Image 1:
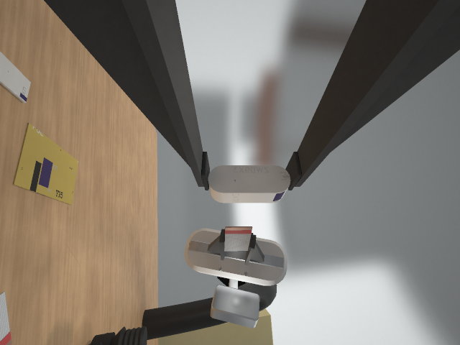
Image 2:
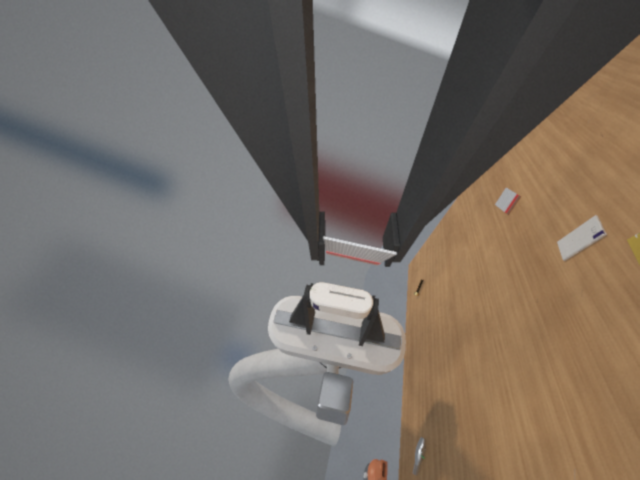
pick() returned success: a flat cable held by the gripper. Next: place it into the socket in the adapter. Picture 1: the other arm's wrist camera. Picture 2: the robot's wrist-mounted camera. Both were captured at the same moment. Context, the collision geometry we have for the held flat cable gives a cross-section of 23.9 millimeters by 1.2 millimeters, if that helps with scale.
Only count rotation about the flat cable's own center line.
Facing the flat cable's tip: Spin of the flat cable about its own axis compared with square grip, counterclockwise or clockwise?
counterclockwise
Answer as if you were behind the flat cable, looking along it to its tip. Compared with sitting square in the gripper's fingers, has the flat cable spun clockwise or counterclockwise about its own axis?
clockwise
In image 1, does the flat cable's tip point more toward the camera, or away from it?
toward
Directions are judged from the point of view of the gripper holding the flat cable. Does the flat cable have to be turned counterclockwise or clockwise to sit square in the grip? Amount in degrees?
12° counterclockwise
